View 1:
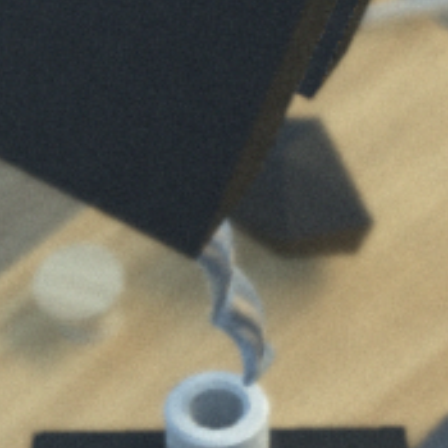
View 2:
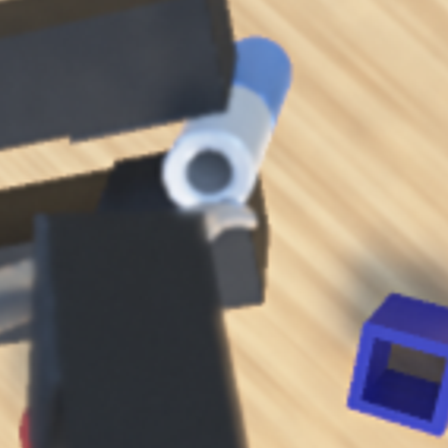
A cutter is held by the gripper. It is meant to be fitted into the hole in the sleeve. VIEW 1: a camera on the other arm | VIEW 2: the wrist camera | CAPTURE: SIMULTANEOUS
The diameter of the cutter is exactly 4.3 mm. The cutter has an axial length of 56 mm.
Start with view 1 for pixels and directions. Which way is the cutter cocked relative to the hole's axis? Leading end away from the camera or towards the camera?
away
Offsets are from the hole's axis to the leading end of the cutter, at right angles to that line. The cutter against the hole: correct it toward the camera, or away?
toward the camera
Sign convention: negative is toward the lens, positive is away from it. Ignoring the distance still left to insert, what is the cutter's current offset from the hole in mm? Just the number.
3
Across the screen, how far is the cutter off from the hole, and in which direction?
4 mm to the right
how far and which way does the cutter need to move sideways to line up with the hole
4 mm left
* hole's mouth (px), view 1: [216, 404]
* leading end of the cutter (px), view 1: [258, 366]
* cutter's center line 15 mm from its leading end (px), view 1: [213, 263]
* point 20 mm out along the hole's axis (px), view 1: [208, 198]
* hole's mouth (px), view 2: [208, 174]
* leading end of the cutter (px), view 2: [238, 211]
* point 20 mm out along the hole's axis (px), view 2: [171, 253]
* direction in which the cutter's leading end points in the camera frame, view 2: [0.60, -0.27, 0.75]
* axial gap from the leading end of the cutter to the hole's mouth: 2 mm
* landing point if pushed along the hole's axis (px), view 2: [241, 205]
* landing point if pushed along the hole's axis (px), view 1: [258, 381]
